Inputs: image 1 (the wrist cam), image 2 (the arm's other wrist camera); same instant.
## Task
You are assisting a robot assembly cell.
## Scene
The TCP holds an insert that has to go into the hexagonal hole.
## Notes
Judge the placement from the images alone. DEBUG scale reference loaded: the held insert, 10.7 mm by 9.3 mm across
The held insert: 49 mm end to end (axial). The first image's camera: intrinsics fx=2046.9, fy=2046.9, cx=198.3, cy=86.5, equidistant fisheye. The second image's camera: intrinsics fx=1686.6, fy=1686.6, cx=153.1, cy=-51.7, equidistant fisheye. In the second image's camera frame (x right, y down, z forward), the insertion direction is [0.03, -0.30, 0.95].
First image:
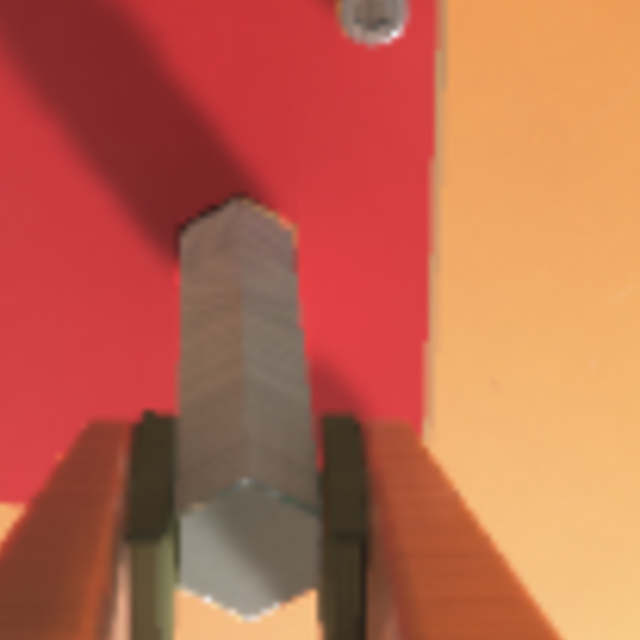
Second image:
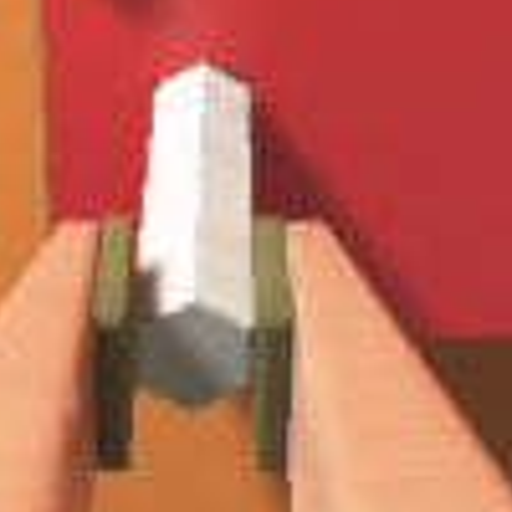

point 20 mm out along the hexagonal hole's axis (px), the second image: x=200, y=191

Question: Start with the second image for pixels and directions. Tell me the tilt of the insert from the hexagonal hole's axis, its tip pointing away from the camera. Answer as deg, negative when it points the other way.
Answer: 0
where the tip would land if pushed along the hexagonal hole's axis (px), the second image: x=203, y=109
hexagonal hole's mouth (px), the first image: x=238, y=257
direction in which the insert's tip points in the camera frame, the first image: [0.00, -0.30, 0.95]
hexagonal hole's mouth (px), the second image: x=201, y=108

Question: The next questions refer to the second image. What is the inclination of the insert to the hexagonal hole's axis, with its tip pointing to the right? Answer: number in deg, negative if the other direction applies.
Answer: 1
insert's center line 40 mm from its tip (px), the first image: x=246, y=482
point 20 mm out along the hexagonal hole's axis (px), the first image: x=239, y=356
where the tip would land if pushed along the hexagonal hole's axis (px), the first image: x=236, y=256
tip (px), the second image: x=203, y=110
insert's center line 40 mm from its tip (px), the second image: x=194, y=297
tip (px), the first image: x=236, y=257

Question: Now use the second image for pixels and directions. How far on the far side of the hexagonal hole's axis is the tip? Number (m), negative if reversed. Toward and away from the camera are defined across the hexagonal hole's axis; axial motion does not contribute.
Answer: 0.0001
